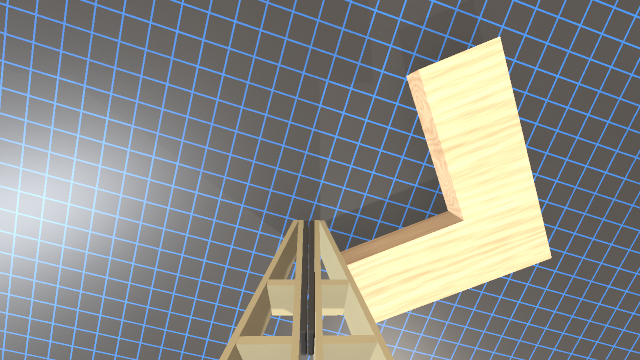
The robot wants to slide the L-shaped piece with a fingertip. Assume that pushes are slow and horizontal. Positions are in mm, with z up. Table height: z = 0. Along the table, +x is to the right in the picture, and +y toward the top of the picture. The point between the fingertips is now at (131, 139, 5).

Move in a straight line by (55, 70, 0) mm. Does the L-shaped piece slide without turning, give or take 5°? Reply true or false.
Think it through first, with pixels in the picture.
The push goes from (308, 235) to (486, 19).
In the picture, it goes mostly up.
The center of mass is at (452, 207).
The push's line passes left of the center of mass.
Pushing up, left of the center of mass, turns it clockwise.
Answer: false
